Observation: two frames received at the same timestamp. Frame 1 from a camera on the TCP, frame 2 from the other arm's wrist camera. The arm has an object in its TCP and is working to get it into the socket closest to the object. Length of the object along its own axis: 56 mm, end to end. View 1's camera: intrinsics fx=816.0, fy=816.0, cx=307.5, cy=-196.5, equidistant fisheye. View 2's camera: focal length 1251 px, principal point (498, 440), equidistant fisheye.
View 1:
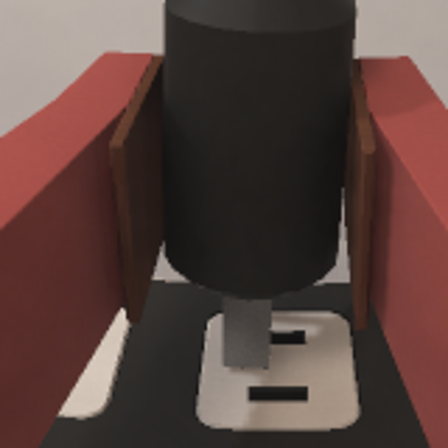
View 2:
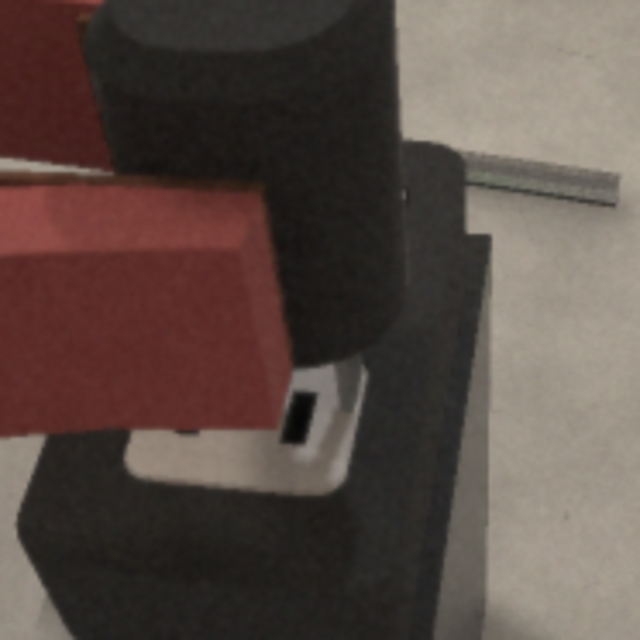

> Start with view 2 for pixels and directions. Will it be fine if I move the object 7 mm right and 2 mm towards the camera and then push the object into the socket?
No. That move goes the wrong way. Swing the object's rear end 3 degrees away from the camera, pivoting on its bottom. Move the object 7 mm left and 2 mm towards the camera. Then slide it straight in.
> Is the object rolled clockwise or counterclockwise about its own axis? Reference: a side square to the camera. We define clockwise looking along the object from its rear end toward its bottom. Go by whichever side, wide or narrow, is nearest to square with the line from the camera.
clockwise
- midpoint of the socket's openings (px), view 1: (278, 364)
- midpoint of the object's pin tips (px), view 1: (248, 338)
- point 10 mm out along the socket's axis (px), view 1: (277, 311)
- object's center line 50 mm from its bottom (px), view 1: (260, 18)
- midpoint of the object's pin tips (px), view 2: (299, 386)
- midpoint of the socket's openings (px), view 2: (246, 412)
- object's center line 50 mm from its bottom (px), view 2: (241, 41)
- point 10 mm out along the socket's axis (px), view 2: (233, 355)
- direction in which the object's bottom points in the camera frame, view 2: [-0.02, 0.57, 0.82]
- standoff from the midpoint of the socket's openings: 0 mm
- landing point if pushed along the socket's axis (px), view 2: (299, 388)
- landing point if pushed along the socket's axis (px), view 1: (248, 340)
